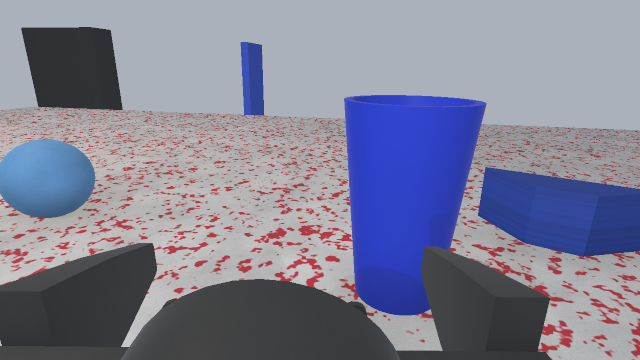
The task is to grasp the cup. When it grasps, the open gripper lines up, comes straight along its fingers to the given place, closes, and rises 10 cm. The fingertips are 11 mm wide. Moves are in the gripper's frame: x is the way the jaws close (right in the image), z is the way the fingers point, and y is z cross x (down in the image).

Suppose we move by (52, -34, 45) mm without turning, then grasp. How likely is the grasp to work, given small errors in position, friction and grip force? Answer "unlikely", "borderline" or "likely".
likely

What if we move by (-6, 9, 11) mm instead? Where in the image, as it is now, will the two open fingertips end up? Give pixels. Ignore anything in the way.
(154, 263) and (395, 266)

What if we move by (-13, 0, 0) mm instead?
(119, 257) and (386, 261)
